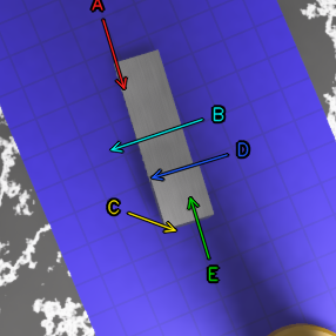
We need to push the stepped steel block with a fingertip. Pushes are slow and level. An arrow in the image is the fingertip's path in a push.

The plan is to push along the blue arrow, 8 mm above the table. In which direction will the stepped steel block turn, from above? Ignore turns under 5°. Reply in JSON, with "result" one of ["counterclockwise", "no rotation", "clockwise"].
{"result": "clockwise"}
